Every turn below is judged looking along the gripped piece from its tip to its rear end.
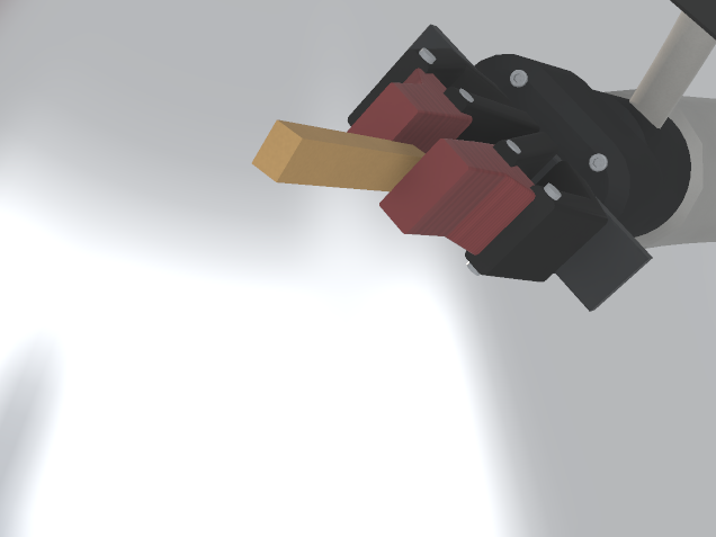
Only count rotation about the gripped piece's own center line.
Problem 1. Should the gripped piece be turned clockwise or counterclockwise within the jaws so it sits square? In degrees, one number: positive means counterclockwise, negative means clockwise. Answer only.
-12
